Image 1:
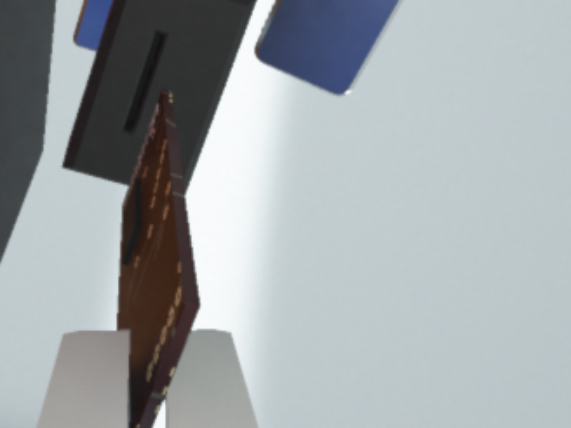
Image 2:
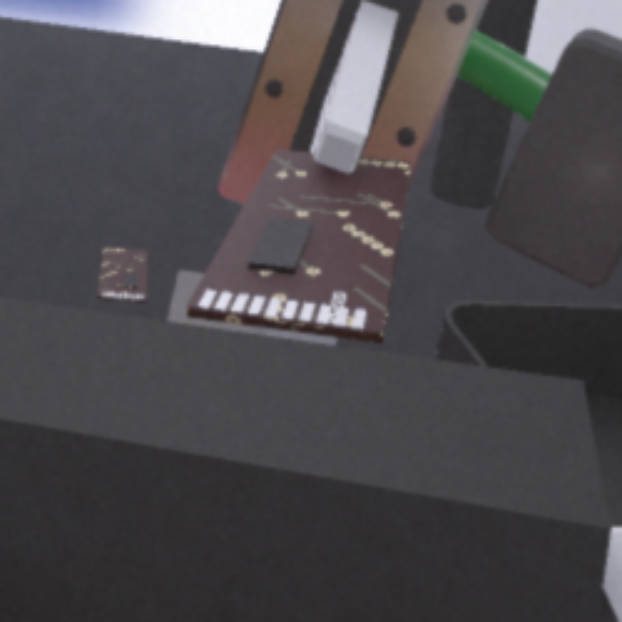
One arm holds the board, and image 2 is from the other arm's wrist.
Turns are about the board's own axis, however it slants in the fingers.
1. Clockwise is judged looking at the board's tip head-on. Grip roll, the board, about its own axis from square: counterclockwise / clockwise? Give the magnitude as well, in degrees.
counterclockwise, 18°
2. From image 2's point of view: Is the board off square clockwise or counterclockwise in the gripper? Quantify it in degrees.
counterclockwise, 18°
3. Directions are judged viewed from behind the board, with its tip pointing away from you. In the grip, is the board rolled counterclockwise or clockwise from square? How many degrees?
clockwise, 18°
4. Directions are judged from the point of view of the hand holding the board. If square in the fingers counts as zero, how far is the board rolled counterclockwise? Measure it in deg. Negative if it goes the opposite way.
-18
